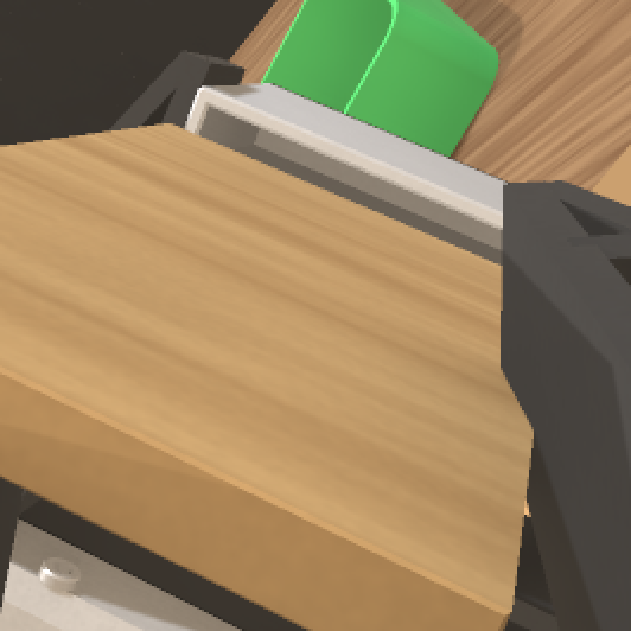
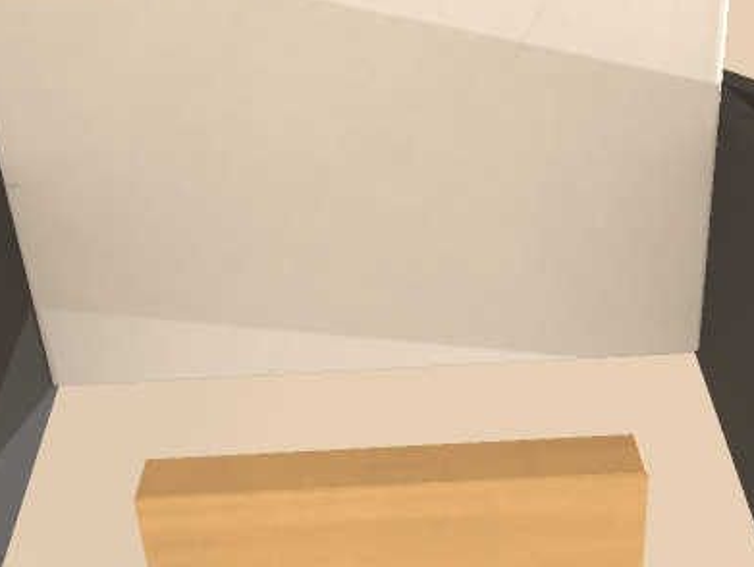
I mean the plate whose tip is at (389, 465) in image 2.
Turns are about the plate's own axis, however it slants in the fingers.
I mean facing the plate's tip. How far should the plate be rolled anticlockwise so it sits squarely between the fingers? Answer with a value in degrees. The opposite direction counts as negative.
-26.2
